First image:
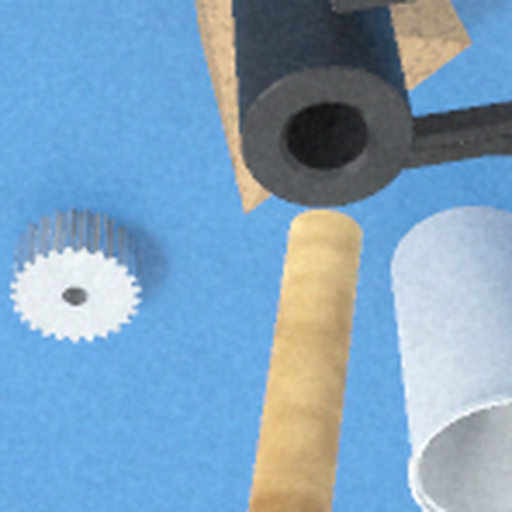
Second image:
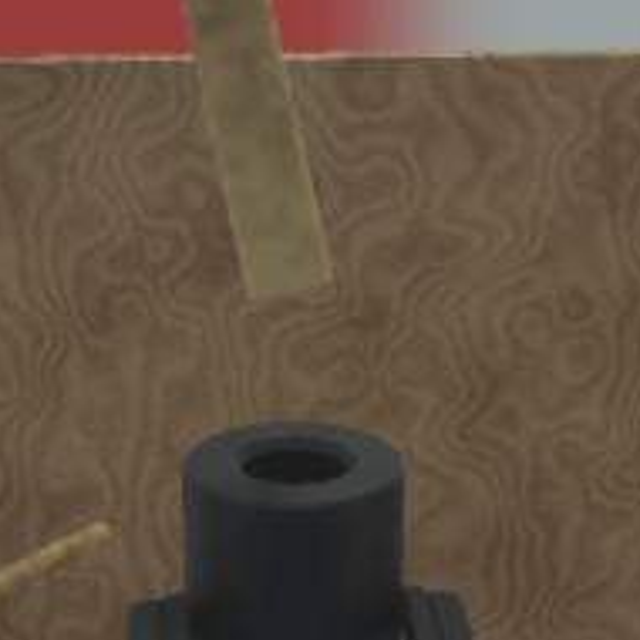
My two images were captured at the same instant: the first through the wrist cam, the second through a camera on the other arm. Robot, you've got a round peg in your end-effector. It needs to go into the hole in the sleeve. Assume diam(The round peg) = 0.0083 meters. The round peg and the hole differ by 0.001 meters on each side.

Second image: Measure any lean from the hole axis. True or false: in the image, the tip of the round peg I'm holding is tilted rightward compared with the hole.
True
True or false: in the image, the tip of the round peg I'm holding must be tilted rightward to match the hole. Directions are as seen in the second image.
False
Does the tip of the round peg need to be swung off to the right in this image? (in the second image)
No.
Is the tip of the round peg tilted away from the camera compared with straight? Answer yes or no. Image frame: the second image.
no
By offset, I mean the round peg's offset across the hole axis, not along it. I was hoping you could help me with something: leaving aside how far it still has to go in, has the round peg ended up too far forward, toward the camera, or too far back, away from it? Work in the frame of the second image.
back
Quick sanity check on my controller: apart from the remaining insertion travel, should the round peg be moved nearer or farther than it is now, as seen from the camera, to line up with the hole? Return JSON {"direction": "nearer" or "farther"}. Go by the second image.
{"direction": "nearer"}
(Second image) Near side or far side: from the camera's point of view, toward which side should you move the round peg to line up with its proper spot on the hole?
Near side
